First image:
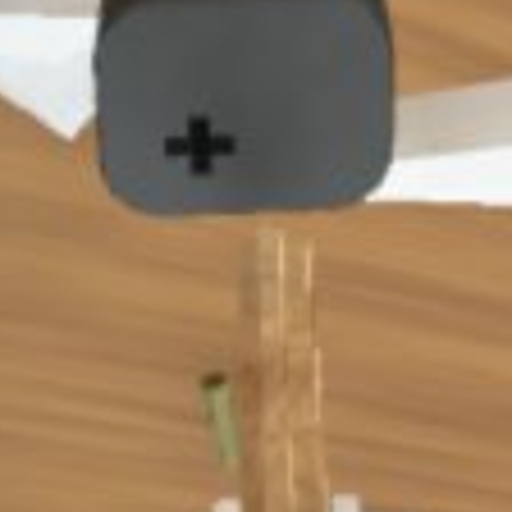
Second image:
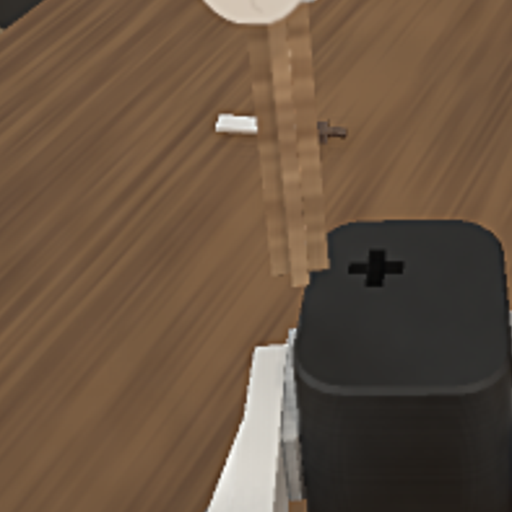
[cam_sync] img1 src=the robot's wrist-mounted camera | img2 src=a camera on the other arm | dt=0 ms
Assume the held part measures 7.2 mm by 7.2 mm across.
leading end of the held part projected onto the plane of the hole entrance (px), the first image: (272, 211)
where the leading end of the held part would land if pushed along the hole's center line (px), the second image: (304, 308)
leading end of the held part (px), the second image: (300, 268)

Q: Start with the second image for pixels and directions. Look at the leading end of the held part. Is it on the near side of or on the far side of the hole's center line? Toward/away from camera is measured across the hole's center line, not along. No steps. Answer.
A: near side
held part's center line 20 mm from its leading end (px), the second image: (287, 132)
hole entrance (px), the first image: (200, 146)
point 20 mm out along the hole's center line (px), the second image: (368, 141)

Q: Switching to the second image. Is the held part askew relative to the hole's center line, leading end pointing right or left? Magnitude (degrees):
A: 0 degrees
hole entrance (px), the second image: (376, 267)
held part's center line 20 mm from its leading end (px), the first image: (279, 380)

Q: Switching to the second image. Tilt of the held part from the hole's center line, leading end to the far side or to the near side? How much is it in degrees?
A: 0 degrees
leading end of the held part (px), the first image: (274, 247)

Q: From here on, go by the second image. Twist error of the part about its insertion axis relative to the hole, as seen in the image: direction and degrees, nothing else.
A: counterclockwise 10°

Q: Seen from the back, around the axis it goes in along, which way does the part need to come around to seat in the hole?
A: Clockwise
